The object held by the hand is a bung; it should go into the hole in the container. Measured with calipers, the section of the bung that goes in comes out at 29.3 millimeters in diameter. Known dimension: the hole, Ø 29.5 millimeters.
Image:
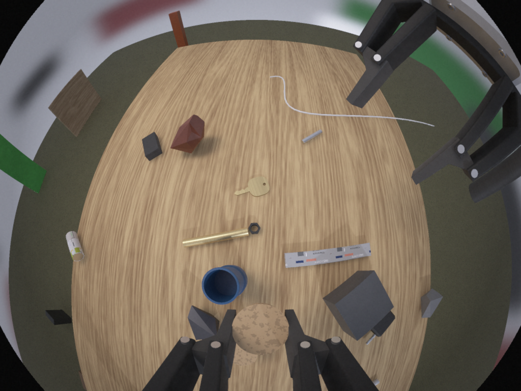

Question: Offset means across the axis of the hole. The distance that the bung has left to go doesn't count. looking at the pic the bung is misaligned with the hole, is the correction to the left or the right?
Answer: to the left
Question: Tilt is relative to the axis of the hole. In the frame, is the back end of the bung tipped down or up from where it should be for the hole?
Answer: up
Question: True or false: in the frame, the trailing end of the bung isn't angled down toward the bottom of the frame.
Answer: True
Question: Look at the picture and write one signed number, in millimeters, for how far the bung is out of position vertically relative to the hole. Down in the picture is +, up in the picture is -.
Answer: +22.5 mm
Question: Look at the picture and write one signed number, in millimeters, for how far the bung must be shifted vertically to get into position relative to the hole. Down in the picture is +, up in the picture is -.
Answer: -22.5 mm
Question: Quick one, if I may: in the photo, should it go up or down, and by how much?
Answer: Up, 22.5 mm
